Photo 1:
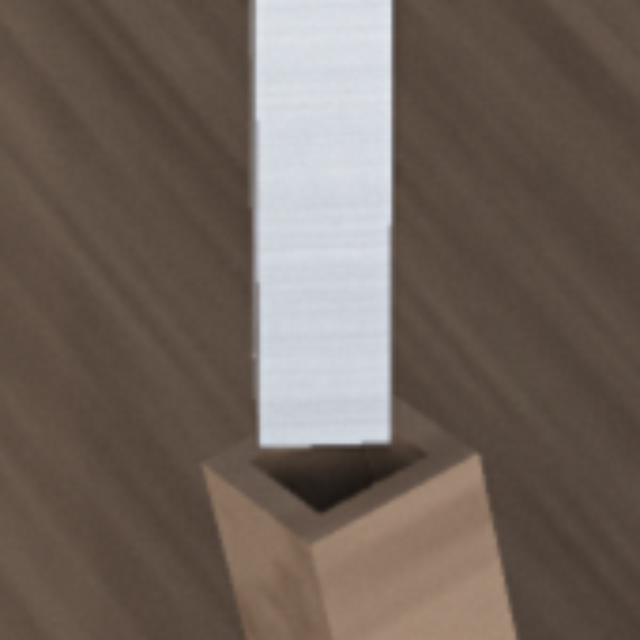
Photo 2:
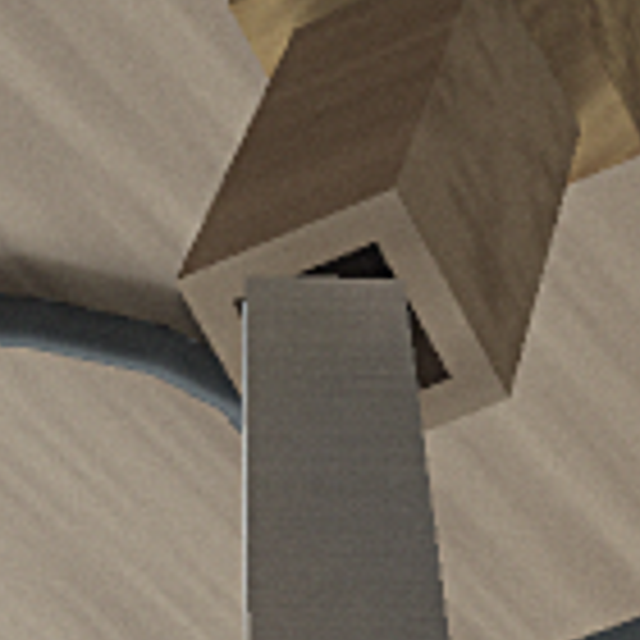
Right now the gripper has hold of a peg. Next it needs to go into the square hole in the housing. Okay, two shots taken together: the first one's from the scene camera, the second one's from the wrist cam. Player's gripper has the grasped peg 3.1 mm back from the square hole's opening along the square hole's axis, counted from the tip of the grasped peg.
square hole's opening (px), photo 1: (338, 458)
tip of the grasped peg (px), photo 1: (320, 413)
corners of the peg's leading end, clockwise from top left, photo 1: (253, 386), (378, 381), (388, 442), (260, 447)
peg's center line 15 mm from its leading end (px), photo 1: (319, 202)
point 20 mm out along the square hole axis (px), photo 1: (278, 197)
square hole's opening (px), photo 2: (341, 339)
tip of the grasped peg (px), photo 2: (322, 351)
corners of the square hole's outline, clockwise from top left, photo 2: (232, 301), (376, 241), (451, 378), (308, 435)
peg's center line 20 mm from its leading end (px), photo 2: (332, 516)
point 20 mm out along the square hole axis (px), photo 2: (272, 528)
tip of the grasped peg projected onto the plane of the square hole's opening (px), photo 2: (332, 324)
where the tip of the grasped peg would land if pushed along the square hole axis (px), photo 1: (329, 452)

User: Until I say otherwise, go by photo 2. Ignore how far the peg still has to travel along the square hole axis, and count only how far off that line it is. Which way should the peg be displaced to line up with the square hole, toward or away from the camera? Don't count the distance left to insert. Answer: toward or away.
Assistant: away

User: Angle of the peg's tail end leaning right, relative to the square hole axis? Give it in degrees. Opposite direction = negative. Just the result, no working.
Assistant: 9

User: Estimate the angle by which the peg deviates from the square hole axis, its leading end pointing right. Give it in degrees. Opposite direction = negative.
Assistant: -9

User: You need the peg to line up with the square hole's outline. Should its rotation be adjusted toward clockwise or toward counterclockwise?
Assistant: It should be adjusted toward counterclockwise.

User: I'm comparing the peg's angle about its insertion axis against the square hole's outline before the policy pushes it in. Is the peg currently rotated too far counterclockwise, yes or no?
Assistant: No.

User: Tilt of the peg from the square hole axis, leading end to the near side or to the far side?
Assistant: far side
